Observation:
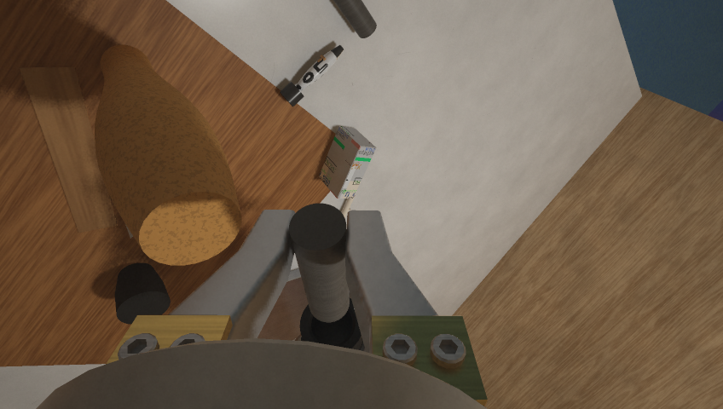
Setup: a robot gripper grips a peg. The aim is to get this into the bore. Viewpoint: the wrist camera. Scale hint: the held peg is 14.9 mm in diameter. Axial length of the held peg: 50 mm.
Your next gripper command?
It's lined up and straight, so push it straight in.
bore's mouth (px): (331, 322)
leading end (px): (329, 302)
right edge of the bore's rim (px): (352, 319)
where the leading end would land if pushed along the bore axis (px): (332, 322)
